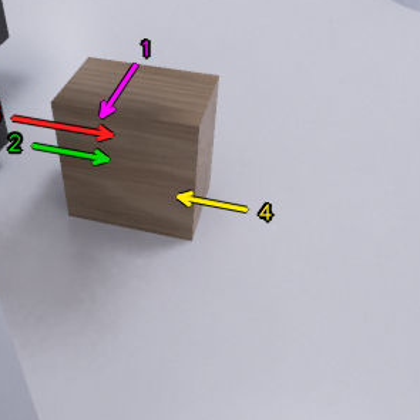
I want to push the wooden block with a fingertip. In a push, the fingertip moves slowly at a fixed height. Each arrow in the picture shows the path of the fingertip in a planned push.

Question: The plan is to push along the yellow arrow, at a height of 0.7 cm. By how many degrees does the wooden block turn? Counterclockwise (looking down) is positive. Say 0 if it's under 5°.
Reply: 0
